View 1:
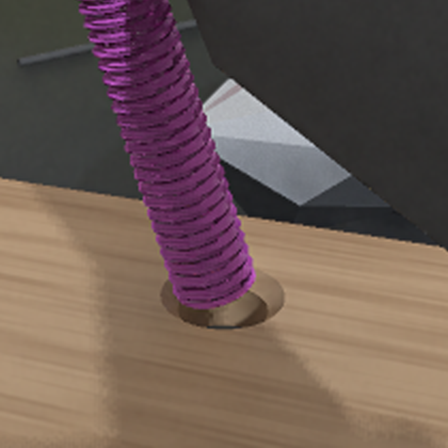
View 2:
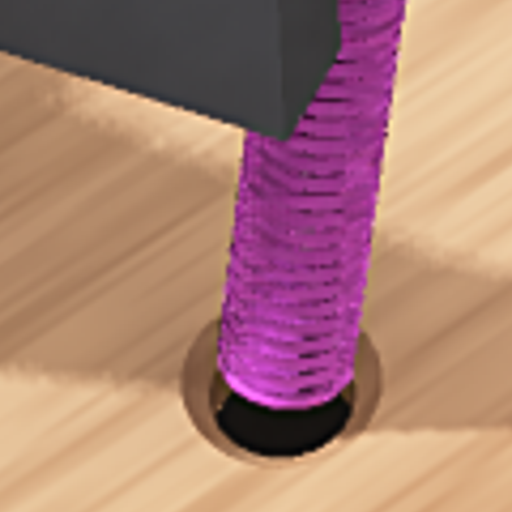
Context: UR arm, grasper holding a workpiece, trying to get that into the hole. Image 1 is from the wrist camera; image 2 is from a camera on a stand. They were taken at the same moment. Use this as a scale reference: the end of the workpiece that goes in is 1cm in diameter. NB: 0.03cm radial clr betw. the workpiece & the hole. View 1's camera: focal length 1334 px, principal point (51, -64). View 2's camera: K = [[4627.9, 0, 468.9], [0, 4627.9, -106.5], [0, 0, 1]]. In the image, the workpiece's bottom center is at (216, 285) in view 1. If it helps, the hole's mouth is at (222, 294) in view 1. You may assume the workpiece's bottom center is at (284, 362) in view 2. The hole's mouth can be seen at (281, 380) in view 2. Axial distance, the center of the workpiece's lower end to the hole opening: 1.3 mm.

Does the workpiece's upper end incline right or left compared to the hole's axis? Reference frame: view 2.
Right

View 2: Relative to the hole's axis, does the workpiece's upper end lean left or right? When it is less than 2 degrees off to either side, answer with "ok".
Right

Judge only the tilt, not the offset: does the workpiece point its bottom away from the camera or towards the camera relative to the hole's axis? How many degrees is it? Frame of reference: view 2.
Towards, 13 degrees

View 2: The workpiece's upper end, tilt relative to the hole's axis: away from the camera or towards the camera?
Away

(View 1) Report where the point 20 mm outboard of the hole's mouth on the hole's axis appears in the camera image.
(219, 137)

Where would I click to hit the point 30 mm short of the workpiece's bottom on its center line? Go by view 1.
(140, 55)

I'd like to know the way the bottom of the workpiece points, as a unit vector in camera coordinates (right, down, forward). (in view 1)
[0.31, 0.91, 0.26]

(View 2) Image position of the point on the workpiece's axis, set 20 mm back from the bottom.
(312, 157)

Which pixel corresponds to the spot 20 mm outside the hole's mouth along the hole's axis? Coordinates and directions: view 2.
(273, 226)

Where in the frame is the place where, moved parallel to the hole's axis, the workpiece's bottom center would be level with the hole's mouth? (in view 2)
(285, 372)

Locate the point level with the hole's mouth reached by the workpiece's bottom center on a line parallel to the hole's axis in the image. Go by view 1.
(216, 295)

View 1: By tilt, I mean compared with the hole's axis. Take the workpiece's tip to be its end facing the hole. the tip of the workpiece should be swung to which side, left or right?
left

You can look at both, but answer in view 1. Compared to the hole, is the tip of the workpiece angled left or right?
Right.
